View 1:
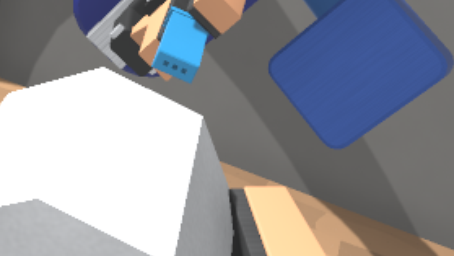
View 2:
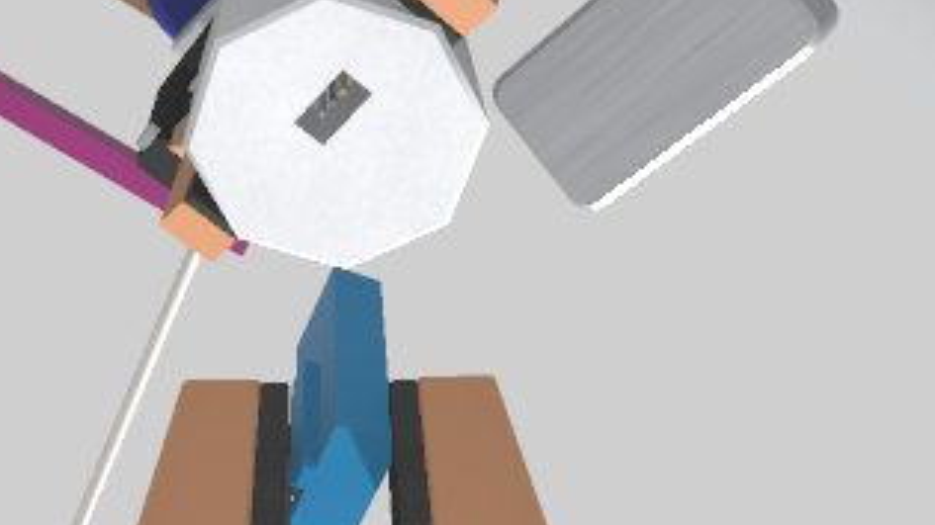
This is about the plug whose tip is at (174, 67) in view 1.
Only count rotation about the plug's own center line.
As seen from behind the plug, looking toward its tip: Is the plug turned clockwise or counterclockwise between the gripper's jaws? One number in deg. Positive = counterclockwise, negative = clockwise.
-22
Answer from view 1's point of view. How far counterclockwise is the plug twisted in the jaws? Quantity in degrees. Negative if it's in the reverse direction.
+22
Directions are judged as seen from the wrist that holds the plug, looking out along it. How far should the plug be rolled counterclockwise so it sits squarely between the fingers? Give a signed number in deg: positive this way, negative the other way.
+22
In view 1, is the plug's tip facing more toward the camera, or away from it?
toward
